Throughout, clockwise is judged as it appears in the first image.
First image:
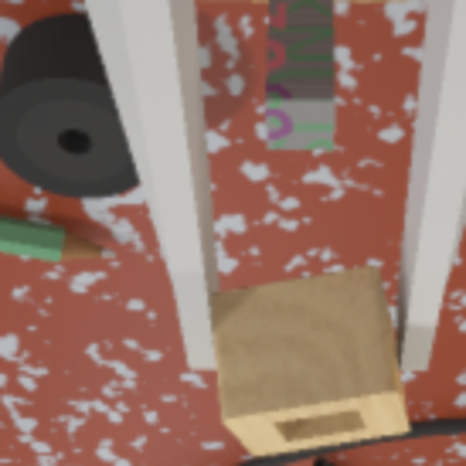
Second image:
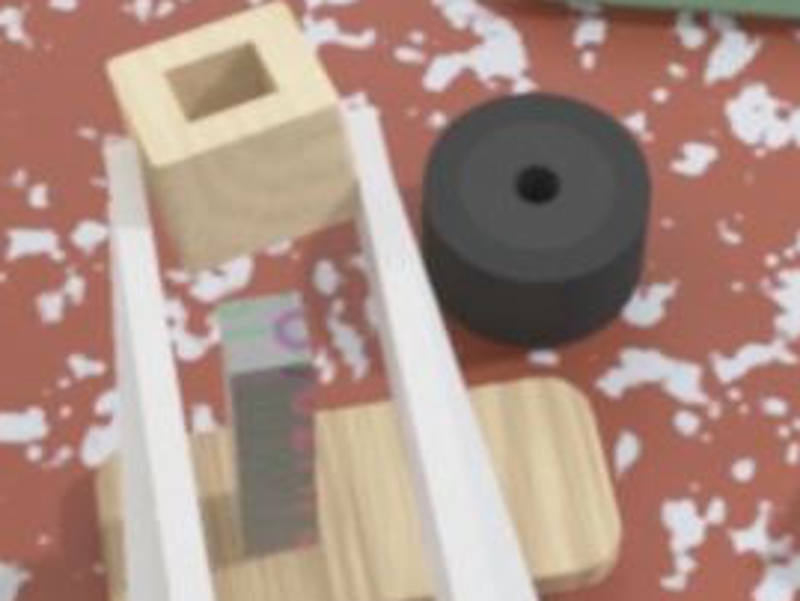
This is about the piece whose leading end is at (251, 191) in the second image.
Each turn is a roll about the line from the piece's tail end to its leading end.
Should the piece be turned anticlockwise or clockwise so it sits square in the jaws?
clockwise
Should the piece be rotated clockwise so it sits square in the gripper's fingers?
yes
